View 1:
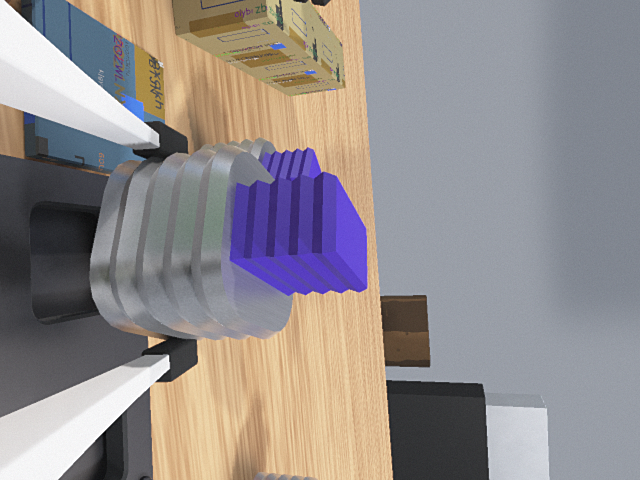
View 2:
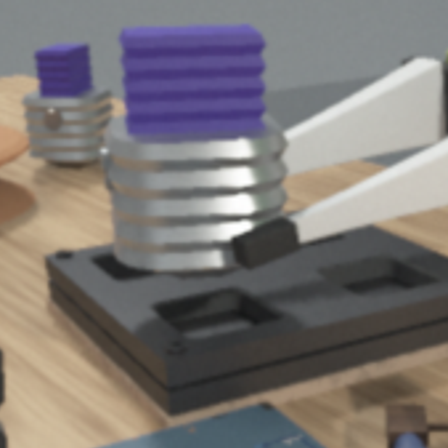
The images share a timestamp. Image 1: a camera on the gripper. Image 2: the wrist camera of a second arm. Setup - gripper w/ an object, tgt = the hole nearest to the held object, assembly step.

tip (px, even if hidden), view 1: (133, 256)

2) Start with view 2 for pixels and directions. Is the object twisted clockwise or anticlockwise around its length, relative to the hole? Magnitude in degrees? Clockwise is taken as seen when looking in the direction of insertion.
19° clockwise

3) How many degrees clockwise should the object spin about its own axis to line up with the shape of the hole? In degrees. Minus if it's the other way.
-19
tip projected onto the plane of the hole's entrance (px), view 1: (94, 258)

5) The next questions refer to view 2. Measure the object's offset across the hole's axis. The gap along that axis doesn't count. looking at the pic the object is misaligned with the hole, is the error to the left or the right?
to the left
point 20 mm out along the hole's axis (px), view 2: (212, 243)
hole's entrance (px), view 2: (216, 310)

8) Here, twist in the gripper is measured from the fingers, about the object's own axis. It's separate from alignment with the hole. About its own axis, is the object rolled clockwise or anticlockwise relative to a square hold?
clockwise
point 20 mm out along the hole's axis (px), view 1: (142, 258)
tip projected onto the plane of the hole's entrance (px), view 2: (202, 314)
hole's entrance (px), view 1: (81, 261)
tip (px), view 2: (200, 269)

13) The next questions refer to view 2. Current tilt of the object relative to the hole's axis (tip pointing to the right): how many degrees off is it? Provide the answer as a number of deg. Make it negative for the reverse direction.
-1

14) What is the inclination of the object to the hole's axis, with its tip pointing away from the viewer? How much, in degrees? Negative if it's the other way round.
1

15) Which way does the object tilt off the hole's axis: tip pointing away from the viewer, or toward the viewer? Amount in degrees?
1° away
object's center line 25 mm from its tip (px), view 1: (213, 249)
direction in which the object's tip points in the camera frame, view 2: [0.00, 0.88, 0.47]

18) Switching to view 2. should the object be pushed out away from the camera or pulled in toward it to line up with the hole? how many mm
pushed out away from the camera, 2.5 mm

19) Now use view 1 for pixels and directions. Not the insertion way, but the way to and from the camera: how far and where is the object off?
4.6 mm too far from the camera
